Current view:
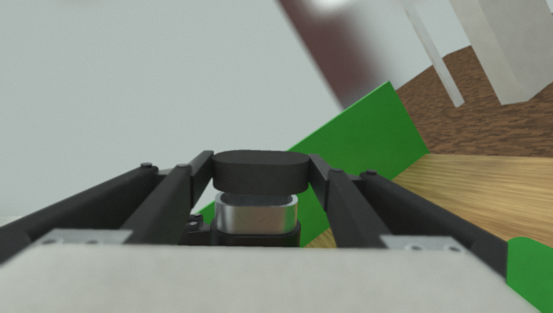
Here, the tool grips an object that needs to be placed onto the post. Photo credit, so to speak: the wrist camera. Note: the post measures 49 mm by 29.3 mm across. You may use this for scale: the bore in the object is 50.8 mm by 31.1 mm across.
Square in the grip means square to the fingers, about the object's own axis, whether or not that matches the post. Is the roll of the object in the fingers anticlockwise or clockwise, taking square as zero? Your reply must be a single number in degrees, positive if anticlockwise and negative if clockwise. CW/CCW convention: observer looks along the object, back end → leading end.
-10
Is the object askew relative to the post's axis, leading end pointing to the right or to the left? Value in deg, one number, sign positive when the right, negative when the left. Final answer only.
+2
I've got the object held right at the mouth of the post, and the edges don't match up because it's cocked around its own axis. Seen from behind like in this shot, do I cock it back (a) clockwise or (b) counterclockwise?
b
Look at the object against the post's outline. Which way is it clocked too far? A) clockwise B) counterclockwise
A
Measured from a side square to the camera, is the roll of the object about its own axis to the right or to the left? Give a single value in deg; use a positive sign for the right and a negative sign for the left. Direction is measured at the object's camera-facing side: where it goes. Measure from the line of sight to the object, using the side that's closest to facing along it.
-11
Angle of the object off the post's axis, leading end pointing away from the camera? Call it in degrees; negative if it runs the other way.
0
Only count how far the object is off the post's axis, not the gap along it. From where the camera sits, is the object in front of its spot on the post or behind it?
in front
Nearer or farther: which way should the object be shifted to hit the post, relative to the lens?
Farther
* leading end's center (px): (260, 184)
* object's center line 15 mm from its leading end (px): (260, 159)
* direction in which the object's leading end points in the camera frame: [0.00, 0.98, 0.22]
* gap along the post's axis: 9 mm
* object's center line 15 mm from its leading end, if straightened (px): (261, 159)
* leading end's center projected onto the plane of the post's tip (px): (260, 199)
